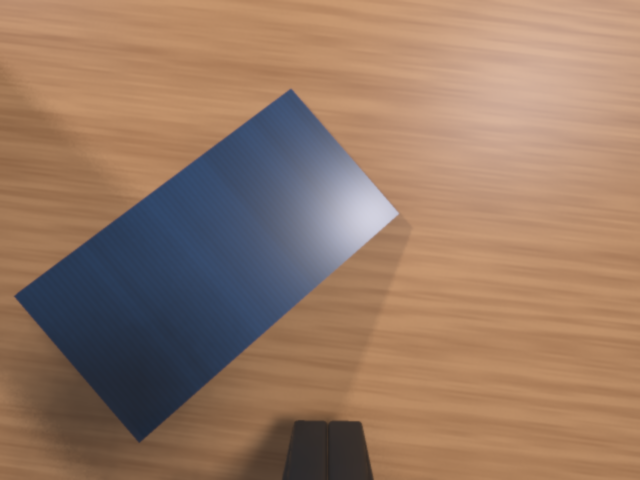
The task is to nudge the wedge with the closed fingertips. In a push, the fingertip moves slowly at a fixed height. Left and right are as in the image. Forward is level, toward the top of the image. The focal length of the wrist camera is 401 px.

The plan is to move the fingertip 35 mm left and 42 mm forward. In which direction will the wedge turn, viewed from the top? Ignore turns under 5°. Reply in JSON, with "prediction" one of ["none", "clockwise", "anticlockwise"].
{"prediction": "none"}

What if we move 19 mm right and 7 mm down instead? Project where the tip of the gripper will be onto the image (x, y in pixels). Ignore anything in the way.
(385, 434)

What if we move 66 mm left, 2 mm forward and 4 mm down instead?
(126, 430)
